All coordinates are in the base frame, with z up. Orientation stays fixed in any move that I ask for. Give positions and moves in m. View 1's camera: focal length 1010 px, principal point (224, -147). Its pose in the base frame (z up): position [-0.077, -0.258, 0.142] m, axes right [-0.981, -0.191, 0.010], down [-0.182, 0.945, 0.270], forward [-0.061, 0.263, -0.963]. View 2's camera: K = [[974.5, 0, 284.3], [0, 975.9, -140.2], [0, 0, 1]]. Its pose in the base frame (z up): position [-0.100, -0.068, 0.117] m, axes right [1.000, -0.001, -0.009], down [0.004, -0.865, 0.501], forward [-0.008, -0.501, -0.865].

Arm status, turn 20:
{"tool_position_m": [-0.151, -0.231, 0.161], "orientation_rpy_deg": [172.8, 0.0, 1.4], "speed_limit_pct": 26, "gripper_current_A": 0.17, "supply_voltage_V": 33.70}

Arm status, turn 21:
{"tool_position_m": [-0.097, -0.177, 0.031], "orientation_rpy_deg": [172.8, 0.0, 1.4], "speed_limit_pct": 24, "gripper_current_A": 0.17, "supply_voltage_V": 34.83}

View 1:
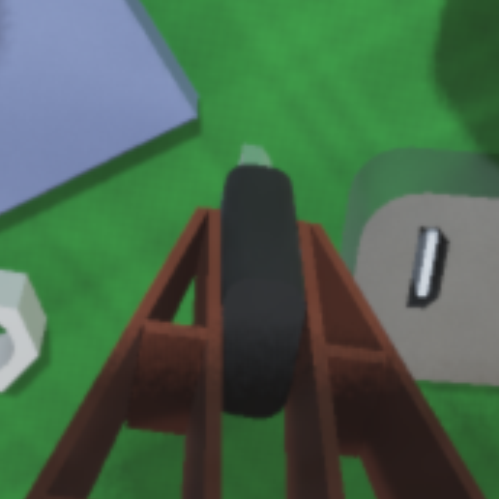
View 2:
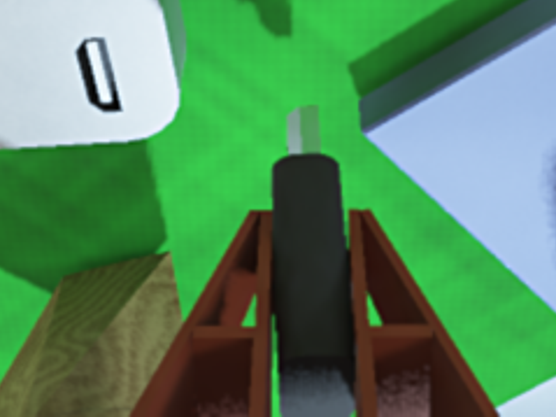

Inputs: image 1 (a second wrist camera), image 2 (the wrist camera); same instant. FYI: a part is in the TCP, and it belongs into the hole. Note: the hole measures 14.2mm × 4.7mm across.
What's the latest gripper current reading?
0.17 A
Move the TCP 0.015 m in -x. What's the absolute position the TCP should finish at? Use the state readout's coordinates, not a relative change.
[-0.112, -0.177, 0.031]
